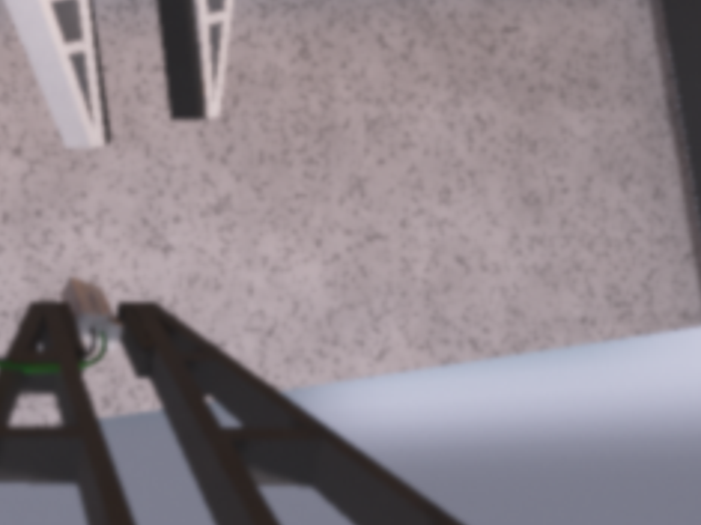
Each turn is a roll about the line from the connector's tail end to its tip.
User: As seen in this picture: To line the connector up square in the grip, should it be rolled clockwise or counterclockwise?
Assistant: counterclockwise
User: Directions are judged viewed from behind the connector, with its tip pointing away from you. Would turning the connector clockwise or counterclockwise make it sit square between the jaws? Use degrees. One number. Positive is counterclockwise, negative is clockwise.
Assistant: 22
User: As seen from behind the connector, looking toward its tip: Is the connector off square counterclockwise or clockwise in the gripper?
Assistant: clockwise
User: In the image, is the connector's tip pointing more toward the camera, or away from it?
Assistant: away
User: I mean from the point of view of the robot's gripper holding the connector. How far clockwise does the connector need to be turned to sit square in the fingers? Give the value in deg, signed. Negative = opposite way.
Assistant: -22
